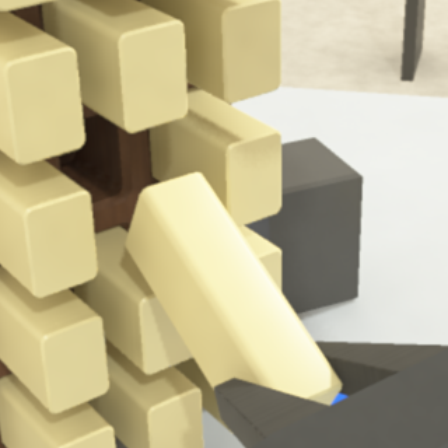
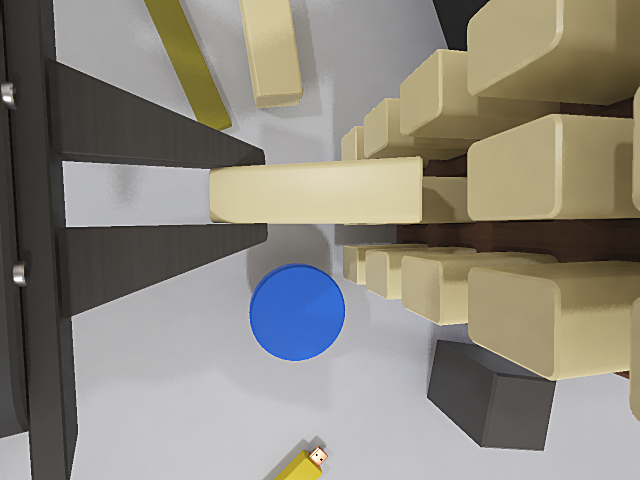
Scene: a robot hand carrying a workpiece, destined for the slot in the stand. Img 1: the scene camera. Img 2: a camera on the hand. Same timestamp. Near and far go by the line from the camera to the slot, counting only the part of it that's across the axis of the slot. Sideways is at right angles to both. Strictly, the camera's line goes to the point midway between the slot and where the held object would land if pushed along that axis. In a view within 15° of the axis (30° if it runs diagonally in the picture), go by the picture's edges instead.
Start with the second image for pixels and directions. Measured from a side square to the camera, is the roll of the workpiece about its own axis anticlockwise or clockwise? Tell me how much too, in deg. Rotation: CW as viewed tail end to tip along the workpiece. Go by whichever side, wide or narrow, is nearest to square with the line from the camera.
Anticlockwise, 5°
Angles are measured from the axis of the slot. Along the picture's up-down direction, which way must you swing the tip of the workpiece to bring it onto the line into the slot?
Downward
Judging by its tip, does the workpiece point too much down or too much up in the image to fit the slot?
up
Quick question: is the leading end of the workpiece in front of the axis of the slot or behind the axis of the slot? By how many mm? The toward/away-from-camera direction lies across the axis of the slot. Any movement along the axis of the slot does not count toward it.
In front, 0.3 mm
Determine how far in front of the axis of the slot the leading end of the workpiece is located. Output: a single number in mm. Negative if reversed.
0.3
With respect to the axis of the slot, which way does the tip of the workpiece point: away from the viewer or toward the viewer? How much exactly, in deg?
Toward, 28°
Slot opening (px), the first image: (94,163)
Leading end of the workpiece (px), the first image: (161,208)
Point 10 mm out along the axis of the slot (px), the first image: (114,177)
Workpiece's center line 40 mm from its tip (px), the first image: (253,351)
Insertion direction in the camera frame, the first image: [-0.57, -0.42, 0.70]
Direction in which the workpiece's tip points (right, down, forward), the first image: [-0.50, -0.78, 0.38]
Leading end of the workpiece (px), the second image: (421,192)
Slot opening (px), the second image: (519,193)
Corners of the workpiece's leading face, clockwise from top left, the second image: (422,157), (421,219), (421,221), (421,171)
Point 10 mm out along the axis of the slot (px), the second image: (488,193)
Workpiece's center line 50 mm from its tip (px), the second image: (252,197)
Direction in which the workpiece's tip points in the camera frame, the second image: [0.96, 0.01, -0.28]
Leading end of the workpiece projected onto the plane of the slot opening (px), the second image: (520,193)
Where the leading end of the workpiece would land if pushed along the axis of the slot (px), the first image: (93,162)
